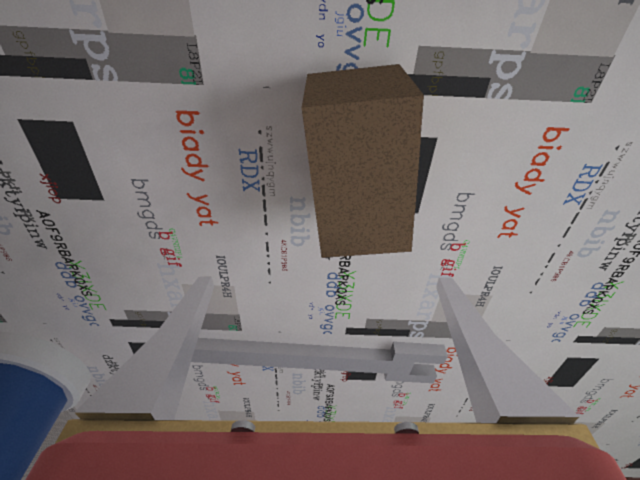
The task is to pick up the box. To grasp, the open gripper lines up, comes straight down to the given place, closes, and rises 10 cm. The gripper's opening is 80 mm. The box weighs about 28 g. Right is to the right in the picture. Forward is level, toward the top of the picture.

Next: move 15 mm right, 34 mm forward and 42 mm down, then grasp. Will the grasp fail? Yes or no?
No
